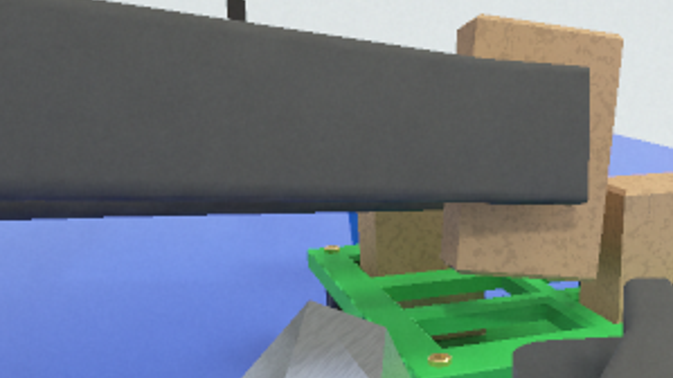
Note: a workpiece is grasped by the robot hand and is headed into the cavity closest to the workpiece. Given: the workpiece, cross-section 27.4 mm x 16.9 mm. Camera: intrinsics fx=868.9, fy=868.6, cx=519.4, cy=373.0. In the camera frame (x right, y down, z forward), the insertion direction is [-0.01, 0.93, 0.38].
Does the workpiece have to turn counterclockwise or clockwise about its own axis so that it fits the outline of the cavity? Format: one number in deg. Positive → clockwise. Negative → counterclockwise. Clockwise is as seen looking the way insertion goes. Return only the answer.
-9.0
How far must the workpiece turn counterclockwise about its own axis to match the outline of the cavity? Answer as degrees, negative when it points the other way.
9.0
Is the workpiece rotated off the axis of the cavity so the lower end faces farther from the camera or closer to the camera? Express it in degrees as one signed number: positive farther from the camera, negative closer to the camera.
-9.1
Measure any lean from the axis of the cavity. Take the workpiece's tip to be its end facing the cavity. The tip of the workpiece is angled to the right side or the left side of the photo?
It is angled to the left side.
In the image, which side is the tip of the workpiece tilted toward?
Left
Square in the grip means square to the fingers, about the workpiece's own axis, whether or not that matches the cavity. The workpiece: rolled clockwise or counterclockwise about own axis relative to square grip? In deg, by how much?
Counterclockwise, 0.2 degrees
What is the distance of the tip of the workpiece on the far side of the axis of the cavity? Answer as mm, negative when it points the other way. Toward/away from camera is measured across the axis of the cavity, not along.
-0.2
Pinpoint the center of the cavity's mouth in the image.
(500, 320)
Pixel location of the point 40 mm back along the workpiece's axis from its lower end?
(536, 59)
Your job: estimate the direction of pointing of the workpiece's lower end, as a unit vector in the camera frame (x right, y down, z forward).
[-0.09, 0.97, 0.23]
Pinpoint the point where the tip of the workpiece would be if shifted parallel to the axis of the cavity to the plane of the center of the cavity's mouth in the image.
(515, 320)
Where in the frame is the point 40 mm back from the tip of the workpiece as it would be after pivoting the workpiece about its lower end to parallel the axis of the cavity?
(517, 57)
